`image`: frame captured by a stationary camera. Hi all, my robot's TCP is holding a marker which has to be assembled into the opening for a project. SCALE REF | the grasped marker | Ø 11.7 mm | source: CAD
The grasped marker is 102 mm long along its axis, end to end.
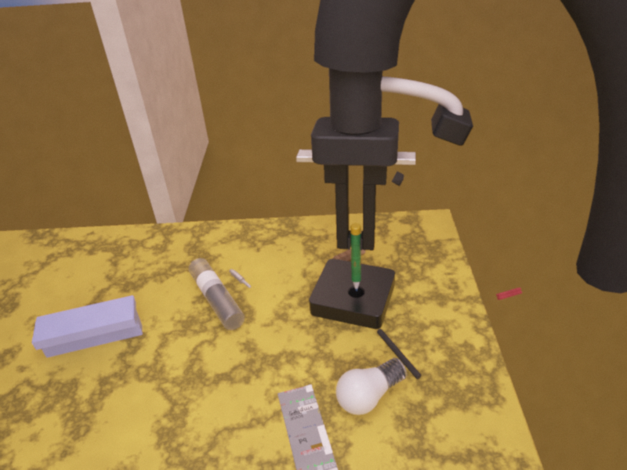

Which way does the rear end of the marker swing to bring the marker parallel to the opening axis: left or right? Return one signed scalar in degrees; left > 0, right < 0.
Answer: 0
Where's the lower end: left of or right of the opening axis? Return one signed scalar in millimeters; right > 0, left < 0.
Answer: 0
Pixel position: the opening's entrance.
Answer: [356, 291]
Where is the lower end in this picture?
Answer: [356, 290]
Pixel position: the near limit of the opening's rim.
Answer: [356, 297]
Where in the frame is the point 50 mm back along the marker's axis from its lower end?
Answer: [356, 260]
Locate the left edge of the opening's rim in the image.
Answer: [348, 291]
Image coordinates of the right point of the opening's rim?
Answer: [363, 291]
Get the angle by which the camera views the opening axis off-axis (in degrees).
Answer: 46°
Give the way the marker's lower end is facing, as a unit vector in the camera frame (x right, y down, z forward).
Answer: [0.06, 0.79, 0.61]
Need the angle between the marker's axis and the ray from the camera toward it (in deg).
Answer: 46°
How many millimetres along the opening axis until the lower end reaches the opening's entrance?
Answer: 0 mm
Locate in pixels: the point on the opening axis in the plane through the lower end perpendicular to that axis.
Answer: [356, 291]
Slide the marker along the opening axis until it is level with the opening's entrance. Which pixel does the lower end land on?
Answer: [356, 290]
